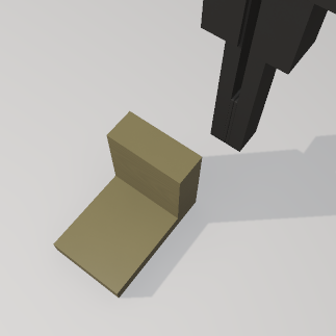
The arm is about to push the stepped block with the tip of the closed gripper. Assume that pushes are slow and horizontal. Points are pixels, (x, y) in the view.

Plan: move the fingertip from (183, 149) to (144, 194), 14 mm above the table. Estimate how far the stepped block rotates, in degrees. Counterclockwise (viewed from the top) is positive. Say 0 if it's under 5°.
0
